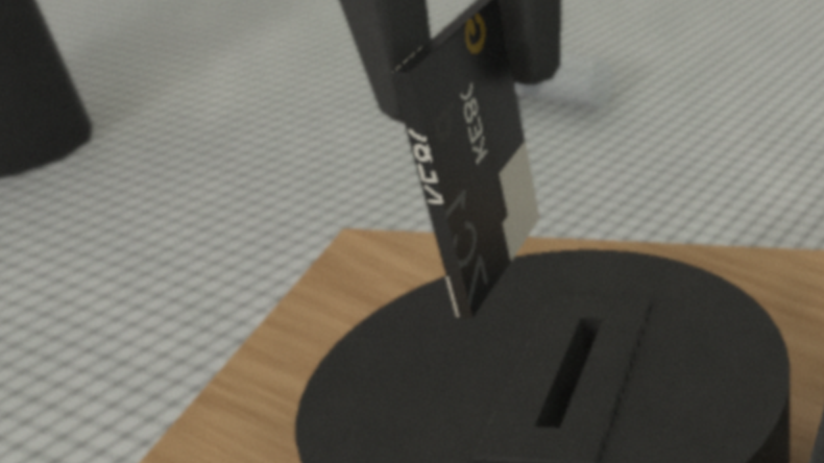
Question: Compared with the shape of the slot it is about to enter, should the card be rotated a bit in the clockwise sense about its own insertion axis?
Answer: No

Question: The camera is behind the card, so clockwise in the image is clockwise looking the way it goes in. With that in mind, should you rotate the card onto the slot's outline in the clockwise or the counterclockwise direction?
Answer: Rotate it in the counterclockwise direction.

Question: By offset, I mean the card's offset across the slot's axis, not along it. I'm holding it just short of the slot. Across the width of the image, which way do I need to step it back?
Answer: To the right.

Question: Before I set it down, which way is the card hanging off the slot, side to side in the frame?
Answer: Left

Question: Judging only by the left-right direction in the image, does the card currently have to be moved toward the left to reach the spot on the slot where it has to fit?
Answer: No

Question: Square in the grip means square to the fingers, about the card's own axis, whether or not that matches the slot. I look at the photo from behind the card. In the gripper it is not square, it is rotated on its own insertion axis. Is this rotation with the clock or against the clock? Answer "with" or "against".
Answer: against

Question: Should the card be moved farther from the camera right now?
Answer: No

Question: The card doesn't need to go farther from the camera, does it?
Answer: No, it doesn't.

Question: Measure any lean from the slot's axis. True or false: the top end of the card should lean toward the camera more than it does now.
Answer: False

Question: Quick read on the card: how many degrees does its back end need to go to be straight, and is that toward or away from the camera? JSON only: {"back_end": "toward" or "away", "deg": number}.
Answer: {"back_end": "away", "deg": 2}

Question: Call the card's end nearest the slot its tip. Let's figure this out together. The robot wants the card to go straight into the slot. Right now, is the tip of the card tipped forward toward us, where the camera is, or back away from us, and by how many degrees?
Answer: Back away from us, 2 degrees.
